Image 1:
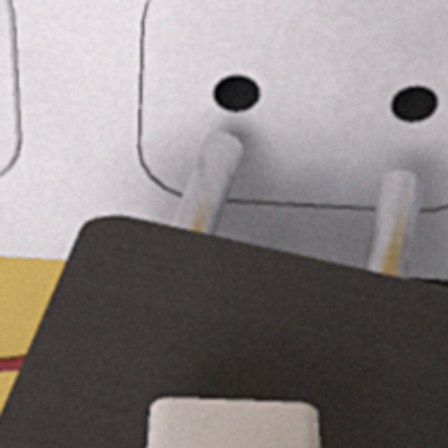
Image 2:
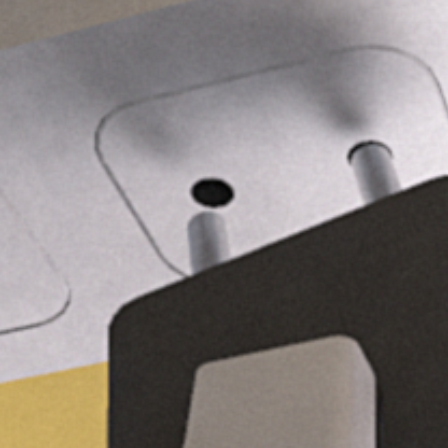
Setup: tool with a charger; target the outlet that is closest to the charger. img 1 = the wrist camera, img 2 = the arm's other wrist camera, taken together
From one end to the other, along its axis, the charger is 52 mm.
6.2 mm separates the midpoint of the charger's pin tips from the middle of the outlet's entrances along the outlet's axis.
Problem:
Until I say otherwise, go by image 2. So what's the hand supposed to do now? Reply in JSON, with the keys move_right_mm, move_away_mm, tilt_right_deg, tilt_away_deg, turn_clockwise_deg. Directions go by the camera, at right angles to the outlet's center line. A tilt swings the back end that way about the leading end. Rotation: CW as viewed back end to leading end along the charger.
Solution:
{"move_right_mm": 0.1, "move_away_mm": 3.7, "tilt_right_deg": -9, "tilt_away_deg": 12, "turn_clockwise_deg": 1}
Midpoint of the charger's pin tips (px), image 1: (312, 161)
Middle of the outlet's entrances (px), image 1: (325, 99)
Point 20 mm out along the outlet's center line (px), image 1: (338, 232)
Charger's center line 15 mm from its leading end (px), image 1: (281, 276)
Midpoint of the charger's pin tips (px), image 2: (288, 192)
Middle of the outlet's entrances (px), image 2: (290, 175)
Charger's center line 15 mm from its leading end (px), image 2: (308, 277)
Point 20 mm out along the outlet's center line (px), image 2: (281, 316)
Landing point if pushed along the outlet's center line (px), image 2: (290, 151)
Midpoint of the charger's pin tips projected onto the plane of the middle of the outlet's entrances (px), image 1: (309, 123)
